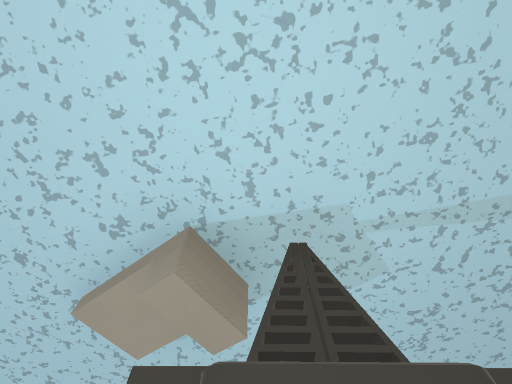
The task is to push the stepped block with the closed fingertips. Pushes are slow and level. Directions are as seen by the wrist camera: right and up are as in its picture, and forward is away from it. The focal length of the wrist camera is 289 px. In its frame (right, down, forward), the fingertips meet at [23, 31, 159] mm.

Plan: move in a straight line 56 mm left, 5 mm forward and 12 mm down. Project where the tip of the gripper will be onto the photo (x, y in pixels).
[198, 266]

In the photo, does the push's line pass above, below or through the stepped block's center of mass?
Above it

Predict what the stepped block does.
It slides, and turns counterclockwise by about 15° (seen from above).
